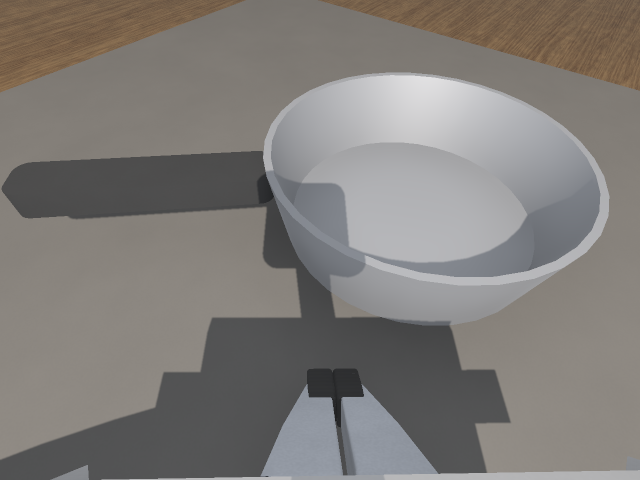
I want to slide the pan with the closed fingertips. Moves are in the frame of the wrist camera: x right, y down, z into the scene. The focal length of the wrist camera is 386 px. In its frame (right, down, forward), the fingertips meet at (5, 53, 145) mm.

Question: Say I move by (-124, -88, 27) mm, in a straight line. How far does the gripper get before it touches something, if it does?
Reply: About 120 mm

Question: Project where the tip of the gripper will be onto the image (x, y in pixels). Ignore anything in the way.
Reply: (53, 161)

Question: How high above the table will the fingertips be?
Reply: 43 mm

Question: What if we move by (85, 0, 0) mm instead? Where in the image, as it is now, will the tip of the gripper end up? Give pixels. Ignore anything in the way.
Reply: (557, 381)

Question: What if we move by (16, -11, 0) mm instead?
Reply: (375, 351)

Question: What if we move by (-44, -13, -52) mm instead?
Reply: (156, 408)

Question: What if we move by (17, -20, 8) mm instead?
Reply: (373, 323)
